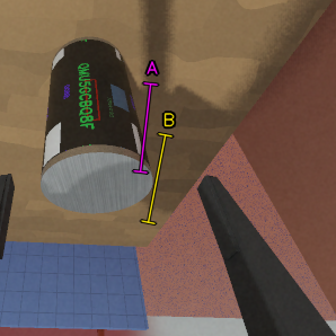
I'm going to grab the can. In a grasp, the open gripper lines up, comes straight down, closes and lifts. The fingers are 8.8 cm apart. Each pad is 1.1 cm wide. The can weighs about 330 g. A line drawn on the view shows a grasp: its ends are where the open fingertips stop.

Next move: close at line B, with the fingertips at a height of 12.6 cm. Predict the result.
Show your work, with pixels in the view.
Open fingertips: [165, 135] and [148, 222]
Way in: clear.
Between the pads: nothing. They close 0.4 cm short of it.
Answer: The fingers miss it, and close on air.
